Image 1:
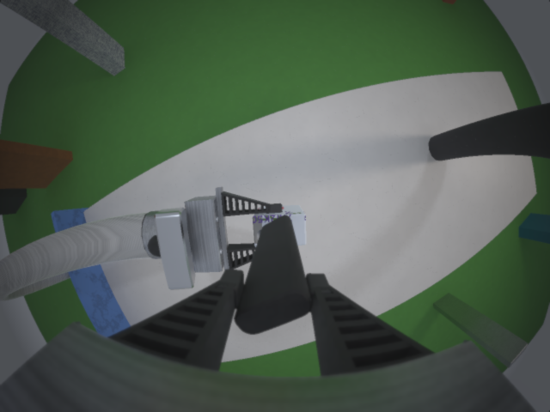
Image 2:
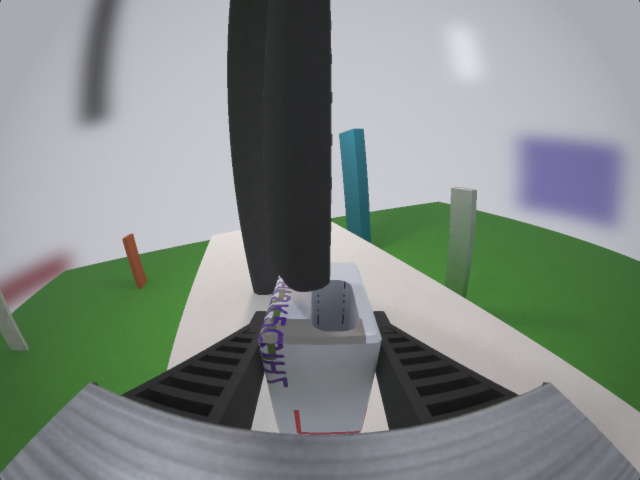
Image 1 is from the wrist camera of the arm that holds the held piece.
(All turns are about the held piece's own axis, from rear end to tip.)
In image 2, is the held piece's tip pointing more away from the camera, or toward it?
away

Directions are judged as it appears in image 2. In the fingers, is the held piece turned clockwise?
no
